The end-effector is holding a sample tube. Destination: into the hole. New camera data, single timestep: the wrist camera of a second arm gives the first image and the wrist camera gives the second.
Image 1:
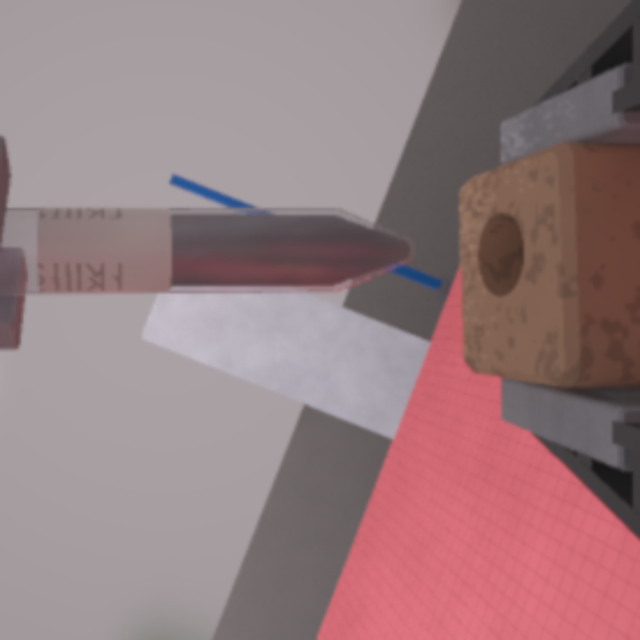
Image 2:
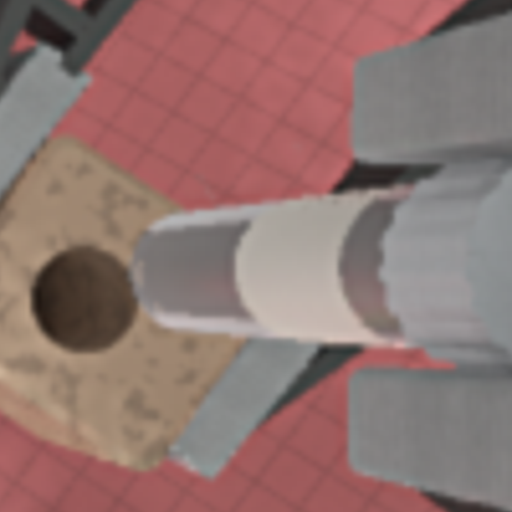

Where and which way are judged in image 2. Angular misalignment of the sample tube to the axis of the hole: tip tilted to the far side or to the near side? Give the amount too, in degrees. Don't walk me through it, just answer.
1° to the near side
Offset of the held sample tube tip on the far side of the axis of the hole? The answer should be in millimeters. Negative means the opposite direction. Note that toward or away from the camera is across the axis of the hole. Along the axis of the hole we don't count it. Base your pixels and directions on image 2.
2.3
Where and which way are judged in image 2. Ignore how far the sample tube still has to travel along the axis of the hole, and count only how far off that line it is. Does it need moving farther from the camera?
No.
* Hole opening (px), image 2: (84, 300)
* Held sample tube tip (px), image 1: (410, 250)
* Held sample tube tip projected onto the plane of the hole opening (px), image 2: (100, 273)
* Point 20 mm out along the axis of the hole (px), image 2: (135, 301)
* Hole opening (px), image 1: (499, 254)
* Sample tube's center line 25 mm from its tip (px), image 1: (268, 250)
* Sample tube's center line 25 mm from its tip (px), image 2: (233, 270)
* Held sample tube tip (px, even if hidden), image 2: (149, 272)
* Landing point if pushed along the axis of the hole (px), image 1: (513, 250)
